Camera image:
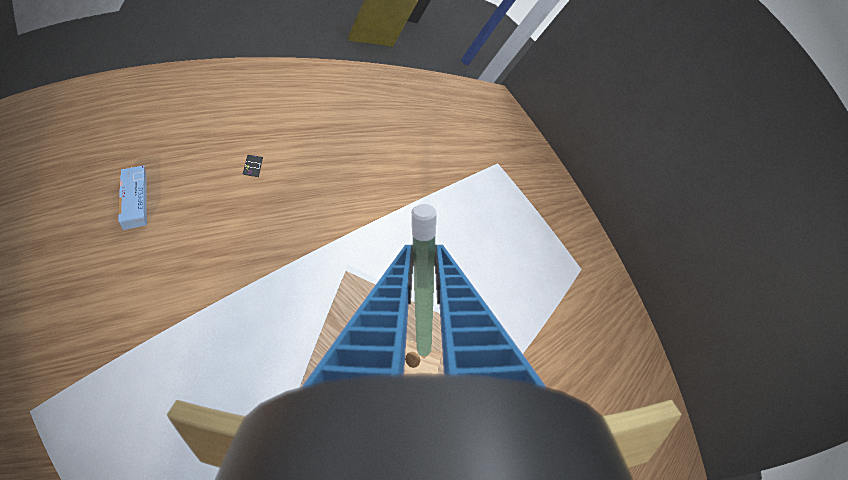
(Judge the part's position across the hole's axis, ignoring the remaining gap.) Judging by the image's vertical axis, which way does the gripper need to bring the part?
Up
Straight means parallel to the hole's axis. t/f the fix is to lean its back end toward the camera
false
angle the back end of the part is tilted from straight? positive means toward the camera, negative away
+19°
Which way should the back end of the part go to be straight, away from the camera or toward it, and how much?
Away from the camera, 19 degrees.
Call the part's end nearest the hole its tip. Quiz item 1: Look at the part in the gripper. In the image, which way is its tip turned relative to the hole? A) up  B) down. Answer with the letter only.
B
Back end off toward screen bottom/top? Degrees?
Toward screen top, 24°
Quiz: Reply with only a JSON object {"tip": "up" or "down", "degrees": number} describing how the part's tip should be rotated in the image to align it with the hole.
{"tip": "up", "degrees": 24}
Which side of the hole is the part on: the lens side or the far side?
the far side
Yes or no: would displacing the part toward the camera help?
Yes
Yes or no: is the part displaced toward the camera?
No
